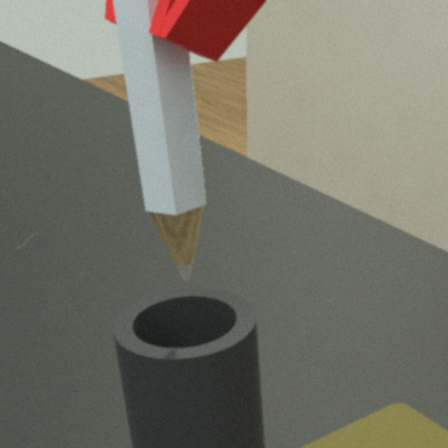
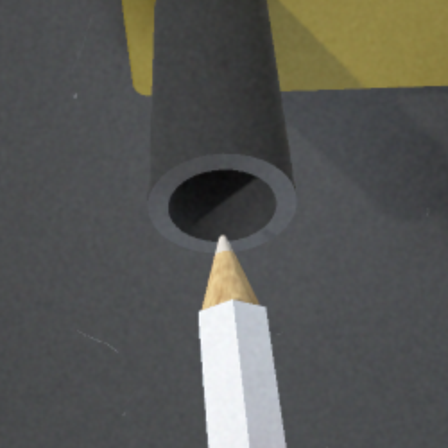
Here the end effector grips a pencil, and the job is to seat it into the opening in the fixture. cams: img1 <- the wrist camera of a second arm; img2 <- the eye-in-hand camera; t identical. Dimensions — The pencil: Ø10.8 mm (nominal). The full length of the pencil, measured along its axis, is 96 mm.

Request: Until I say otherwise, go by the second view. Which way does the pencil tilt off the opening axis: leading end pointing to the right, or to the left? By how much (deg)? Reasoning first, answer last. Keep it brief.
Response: Leading end at (222, 237)
30 mm back along its center line: (243, 424)
If it were straight, that would be at (233, 421)
The difference has a component of 9.9 px to the right
At about 7.79 px/mm, that's 9.9 / 7.79 = 1.3 mm
Its tail end leans asin(1.3 / 30) = 2° that way, so its leading end points to the left
Final answer: 2 degrees left
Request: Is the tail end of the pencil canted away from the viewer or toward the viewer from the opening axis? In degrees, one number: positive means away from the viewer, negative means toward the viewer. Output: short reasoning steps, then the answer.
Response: If it were straight, the pencil would be seen about 51° from end-on
It's seen about 54° from end-on
Its tail end leans 54 - 51 = 3° away from the viewer, so its leading end points toward the viewer
Final answer: 3
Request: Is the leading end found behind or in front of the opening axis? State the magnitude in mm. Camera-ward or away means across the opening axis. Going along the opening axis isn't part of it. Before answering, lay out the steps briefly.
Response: The second view: leading end at (222, 237), opening at (222, 208)
The first view: leading end at (186, 279), opening at (184, 320)
Let g be the gap along the axis, d the offset away from the second view's camera, and s the offset to the right in the second view
s ≈ -0.2 mm
In the second view it looks 4.6 mm out along the axis: 0.75 g + 0.66 d = 4.6
In the first view it looks 6.8 mm out along the axis: 0.88 g - 0.24 d - 0.42 s = 6.8
Solving: g = 7.3 mm, d = -1.3 mm
Final answer: 1.3 mm in front
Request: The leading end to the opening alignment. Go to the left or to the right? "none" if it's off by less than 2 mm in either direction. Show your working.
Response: Leading end at (222, 237), opening at (222, 208)
Gap along the axis ≈ 7.3 mm
Pushed straight in, it lands at (220, 202)
Its miss has a component of 1.0 px to the left
Scale that way ≈ 6.13 px/mm
Offset = 1.0 / 6.13 = 0.2 mm
Final answer: none
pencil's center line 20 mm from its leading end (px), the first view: (171, 166)
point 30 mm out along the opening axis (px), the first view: (164, 148)
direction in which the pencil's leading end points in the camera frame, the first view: [0.10, 0.81, 0.58]
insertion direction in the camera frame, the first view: [0.09, 0.85, 0.53]
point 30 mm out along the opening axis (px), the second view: (231, 374)
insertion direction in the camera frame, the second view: [-0.03, -0.81, 0.58]
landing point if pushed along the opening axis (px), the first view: (190, 317)
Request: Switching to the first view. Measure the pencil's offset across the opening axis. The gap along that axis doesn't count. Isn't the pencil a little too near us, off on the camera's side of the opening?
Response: No
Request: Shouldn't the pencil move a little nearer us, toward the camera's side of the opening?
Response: Yes
